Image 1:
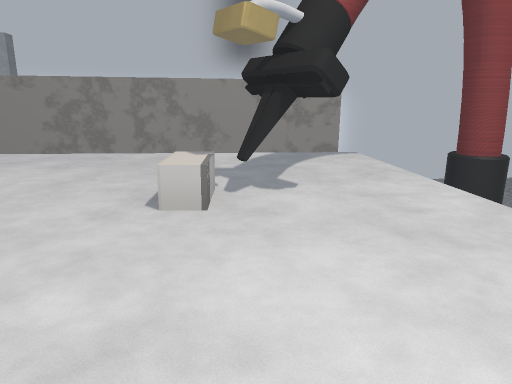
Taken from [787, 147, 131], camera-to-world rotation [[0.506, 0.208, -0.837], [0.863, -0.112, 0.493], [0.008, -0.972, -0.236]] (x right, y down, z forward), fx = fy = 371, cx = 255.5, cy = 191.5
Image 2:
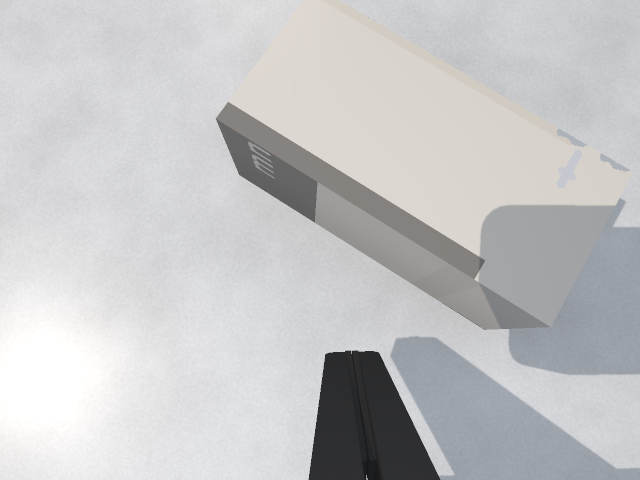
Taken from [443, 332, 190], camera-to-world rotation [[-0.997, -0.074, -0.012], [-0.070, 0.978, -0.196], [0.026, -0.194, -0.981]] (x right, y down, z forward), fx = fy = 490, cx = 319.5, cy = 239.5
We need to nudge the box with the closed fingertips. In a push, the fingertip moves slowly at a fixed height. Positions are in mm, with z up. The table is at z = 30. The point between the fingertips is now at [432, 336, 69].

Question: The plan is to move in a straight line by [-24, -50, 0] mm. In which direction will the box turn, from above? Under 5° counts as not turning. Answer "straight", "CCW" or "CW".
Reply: CCW
